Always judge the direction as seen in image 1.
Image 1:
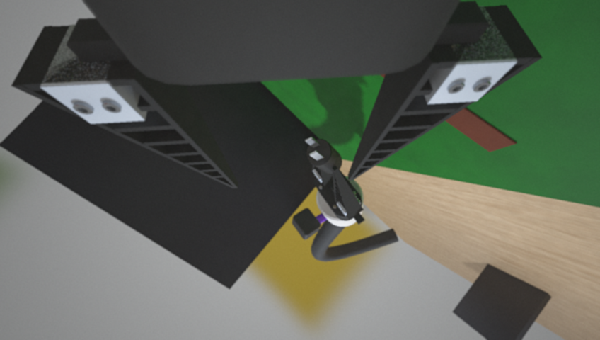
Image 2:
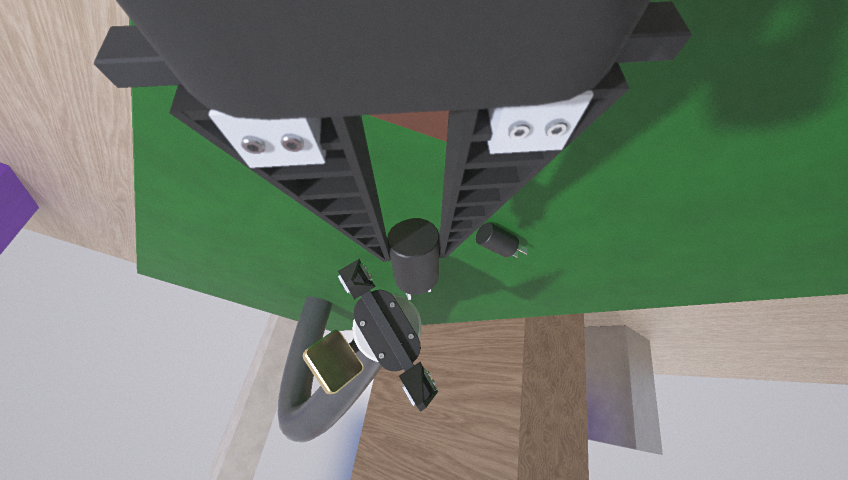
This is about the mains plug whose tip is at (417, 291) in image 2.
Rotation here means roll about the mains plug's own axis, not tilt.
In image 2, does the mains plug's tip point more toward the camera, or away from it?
Away

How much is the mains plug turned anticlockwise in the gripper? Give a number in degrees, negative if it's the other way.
-19
